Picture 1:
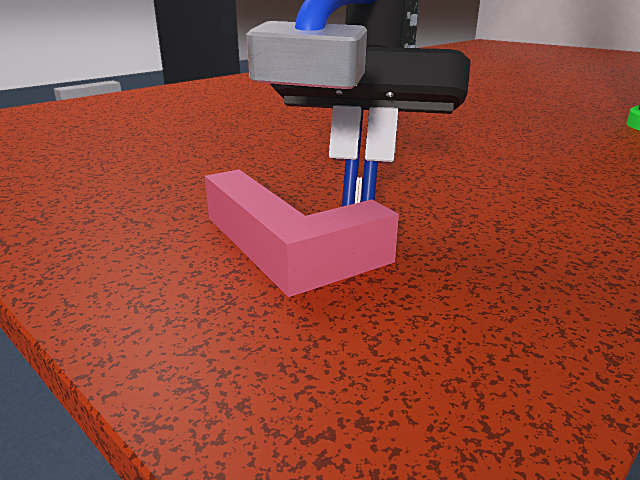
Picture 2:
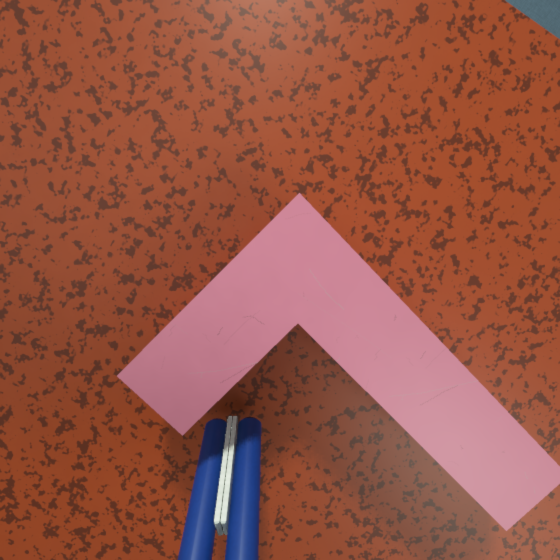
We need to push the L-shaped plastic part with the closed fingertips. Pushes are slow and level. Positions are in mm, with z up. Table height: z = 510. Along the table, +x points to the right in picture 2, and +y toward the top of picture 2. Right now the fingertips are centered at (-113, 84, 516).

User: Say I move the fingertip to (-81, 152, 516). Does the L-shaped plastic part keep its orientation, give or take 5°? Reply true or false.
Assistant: false
